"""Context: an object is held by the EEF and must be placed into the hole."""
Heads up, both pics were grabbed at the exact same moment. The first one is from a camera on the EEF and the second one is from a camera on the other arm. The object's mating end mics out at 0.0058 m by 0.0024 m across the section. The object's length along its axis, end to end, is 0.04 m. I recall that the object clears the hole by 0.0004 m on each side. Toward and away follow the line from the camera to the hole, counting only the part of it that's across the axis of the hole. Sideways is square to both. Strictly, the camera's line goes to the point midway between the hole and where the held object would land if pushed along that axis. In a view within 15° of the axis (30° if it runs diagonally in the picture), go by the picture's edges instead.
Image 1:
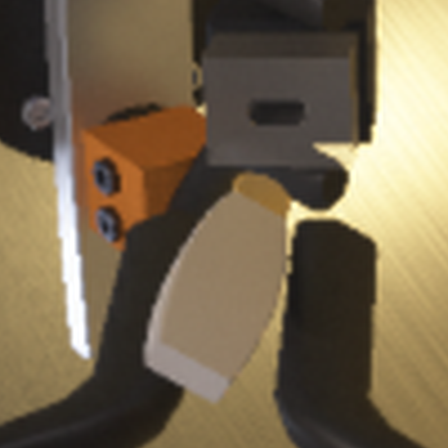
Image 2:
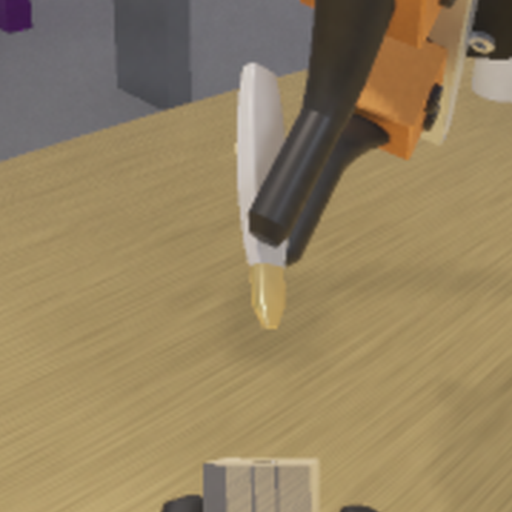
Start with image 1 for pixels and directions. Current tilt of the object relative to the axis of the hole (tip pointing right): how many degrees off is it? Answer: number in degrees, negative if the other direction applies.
1
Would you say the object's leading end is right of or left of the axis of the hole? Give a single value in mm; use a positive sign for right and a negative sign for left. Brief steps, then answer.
Tip at x=268, y=182, hole at x=277, y=113
Gap along the axis ≈ 18.6 mm
Pushed straight in, it lands at x=291, y=118
Its miss has a component of 15.0 px right
Scale that way ≈ 8.8 px/mm
Offset = 15.0 / 8.8 = 1.7 mm
=> 1.7
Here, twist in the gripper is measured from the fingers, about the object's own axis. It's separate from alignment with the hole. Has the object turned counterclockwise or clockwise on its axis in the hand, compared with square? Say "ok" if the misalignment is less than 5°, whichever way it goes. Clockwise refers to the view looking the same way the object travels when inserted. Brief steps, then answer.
Across its tip, its midline runs from x=257, y=176 to x=279, y=189
Square in the fingers, that would run from x=255, y=182 to x=281, y=183
So it's rolled about 30° clockwise
=> clockwise
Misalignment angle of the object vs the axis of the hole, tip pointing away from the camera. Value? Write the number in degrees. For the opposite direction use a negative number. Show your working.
Tip at x=268, y=182
30 mm back along its center line: x=212, y=313
If it were straight, that would be at x=214, y=333
The difference has a component of 17.4 px towards the camera
At about 10.64 px/mm, that's 17.4 / 10.64 = 1.6 mm
Its back end leans asin(1.6 / 30) = 3° that way, so its tip points away from the camera
=> 3
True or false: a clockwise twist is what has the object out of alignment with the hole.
True
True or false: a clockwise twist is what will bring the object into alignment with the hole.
False
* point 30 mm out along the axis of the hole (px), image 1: x=233, y=224
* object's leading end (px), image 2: x=270, y=327
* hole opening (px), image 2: x=264, y=461
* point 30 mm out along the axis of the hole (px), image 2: x=264, y=246
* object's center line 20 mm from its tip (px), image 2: x=263, y=191
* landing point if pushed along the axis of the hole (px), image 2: x=270, y=461
